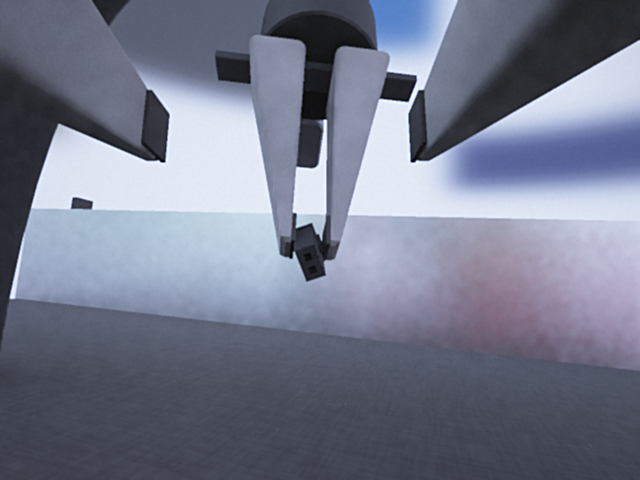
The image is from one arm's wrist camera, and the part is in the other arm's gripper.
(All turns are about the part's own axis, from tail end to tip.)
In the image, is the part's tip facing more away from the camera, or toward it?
Toward
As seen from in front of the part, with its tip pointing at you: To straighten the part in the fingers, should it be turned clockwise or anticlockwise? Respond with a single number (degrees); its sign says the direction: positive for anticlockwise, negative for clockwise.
-24.8
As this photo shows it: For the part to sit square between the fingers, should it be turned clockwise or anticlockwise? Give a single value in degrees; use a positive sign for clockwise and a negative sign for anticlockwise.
24.8
